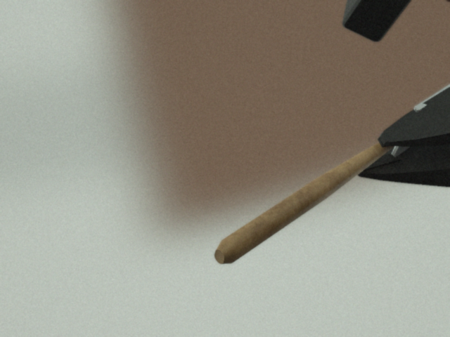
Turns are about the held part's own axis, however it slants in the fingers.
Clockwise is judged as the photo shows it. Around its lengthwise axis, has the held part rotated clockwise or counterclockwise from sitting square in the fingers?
counterclockwise

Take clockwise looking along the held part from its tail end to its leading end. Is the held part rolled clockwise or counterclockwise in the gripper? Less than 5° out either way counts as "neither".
clockwise

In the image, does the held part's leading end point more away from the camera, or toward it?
toward
